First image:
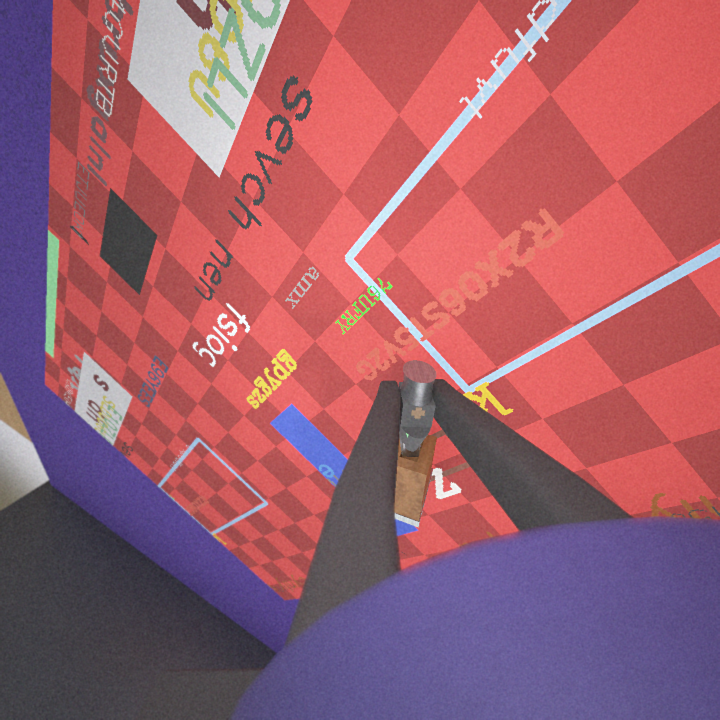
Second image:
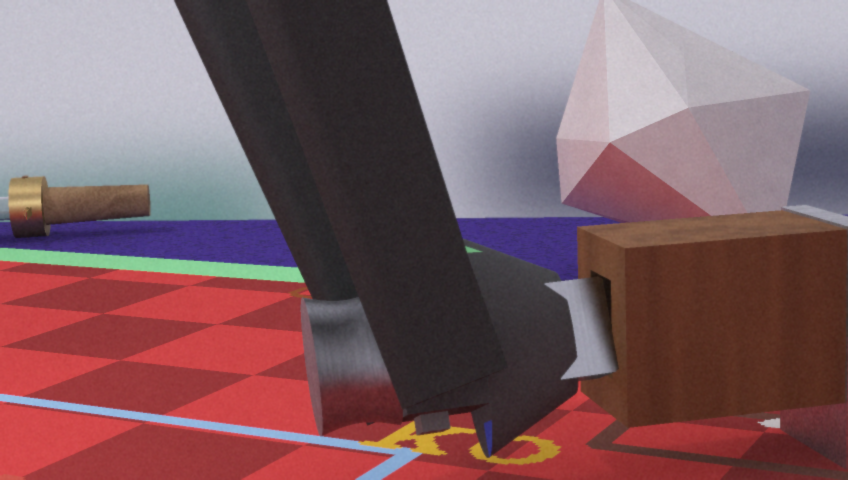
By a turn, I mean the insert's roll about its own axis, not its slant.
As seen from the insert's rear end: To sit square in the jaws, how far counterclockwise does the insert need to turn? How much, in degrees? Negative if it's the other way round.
-0.3
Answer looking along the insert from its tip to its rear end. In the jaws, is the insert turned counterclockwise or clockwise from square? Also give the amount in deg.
0.3 degrees clockwise
